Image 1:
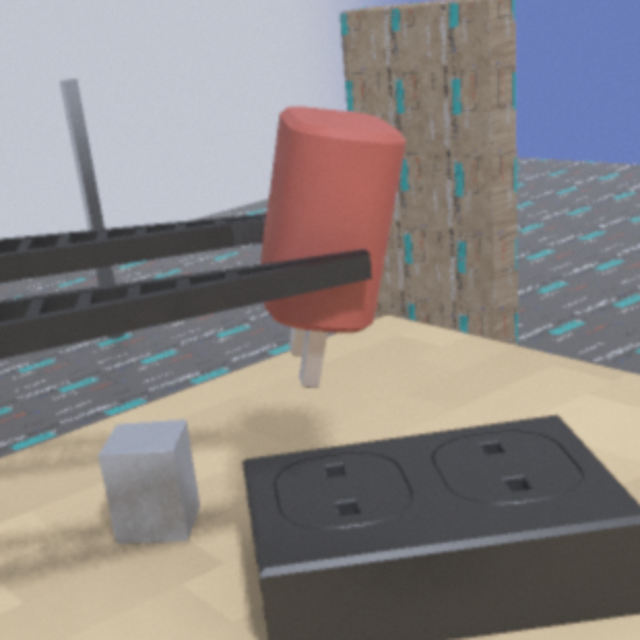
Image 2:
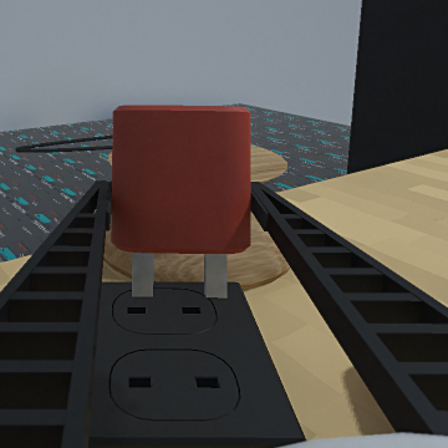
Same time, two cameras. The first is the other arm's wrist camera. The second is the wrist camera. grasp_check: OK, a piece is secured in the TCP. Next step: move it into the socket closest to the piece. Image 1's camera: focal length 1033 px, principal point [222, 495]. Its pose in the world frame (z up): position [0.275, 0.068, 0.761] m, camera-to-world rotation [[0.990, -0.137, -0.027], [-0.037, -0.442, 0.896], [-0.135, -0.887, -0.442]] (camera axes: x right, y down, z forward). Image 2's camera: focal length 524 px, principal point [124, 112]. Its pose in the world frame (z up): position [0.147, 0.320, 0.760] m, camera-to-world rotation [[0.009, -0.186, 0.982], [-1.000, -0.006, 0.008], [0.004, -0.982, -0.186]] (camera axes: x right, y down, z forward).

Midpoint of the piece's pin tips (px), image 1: [303, 367]
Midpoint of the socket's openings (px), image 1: [341, 488]
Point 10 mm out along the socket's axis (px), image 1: [337, 452]
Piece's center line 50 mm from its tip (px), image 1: [335, 152]
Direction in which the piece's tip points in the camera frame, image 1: [-0.11, 0.89, 0.44]
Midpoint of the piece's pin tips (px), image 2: [178, 296]
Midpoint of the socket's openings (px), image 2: [173, 381]
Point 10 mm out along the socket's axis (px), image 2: [174, 354]
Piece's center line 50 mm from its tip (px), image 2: [180, 130]
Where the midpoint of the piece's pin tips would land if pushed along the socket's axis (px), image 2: [176, 396]
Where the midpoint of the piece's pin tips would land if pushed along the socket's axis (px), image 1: [316, 492]
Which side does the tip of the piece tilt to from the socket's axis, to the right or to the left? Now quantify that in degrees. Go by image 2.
Right, 1°
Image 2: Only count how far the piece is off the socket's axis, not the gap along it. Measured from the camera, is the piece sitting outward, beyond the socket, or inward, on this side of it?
Inward
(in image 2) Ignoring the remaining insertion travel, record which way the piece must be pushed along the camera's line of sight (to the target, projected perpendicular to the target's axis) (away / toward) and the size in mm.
Away, 6 mm
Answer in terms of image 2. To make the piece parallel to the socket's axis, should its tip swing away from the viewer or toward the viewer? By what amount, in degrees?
Away, 14°
